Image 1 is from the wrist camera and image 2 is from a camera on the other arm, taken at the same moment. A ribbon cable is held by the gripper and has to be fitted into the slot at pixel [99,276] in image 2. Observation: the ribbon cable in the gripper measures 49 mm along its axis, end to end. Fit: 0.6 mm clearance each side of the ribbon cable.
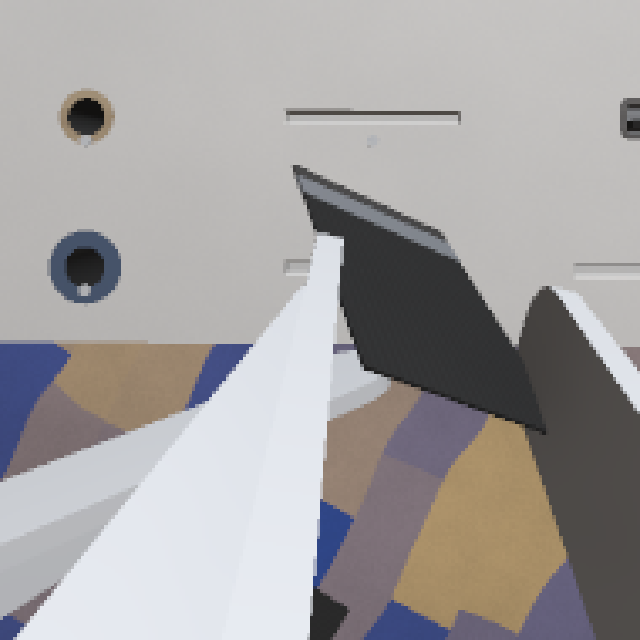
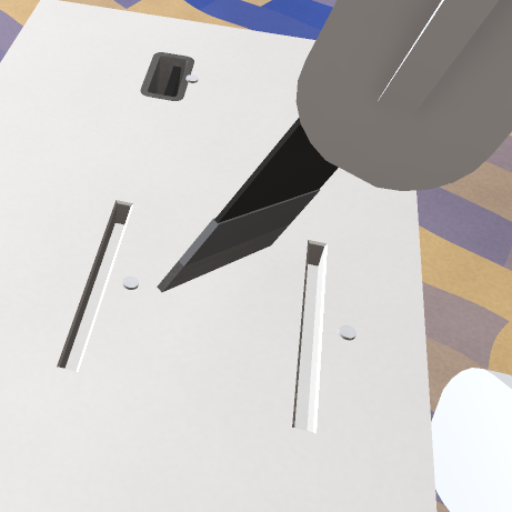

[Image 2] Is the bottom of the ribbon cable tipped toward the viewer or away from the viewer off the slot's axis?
Toward
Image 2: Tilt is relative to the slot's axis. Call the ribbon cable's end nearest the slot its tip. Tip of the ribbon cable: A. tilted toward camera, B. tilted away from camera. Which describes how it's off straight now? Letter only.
A
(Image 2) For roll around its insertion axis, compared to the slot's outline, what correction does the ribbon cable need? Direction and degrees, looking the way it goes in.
Counterclockwise 29°
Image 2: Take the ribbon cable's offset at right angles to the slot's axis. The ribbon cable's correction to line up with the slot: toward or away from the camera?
Away
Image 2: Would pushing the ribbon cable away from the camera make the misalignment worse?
No
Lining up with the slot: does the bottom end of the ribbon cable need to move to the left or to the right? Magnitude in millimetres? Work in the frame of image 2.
14.2 mm left
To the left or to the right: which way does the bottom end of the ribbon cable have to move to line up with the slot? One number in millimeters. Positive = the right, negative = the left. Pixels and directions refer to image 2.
-14.2
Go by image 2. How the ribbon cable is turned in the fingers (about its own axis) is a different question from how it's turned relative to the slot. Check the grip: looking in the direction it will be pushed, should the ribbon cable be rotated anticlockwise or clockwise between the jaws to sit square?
It should be rotated anticlockwise between the jaws.
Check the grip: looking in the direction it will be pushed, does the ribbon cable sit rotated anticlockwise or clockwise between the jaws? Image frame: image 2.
It sits rotated clockwise between the jaws.
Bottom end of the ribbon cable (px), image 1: (369, 201)
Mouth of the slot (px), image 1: (373, 117)
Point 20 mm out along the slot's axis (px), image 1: (374, 107)
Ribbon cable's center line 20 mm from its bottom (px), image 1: (402, 264)
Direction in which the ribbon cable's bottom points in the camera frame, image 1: [-0.21, -0.41, 0.89]
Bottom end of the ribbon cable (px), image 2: (220, 264)
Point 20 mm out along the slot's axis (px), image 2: (110, 151)
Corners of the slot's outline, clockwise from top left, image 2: (117, 201), (131, 204), (76, 369), (59, 365)
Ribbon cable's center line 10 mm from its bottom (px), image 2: (273, 202)
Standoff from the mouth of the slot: 7.2 mm
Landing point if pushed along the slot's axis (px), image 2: (211, 305)
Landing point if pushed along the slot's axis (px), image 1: (369, 199)
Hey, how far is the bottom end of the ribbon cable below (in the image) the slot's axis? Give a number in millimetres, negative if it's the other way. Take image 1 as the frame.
14.3
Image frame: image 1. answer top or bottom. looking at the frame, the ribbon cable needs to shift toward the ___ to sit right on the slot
top
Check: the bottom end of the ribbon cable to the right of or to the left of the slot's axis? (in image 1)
Left
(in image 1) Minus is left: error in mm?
-0.6 mm
